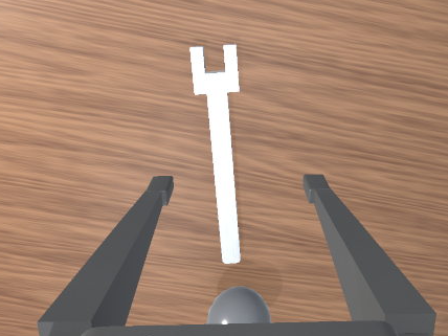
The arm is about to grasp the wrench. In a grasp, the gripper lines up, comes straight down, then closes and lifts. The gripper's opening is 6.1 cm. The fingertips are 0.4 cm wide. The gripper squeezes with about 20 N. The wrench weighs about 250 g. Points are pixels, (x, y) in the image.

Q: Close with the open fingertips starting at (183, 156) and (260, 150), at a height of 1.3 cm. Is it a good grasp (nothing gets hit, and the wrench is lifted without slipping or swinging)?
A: No.
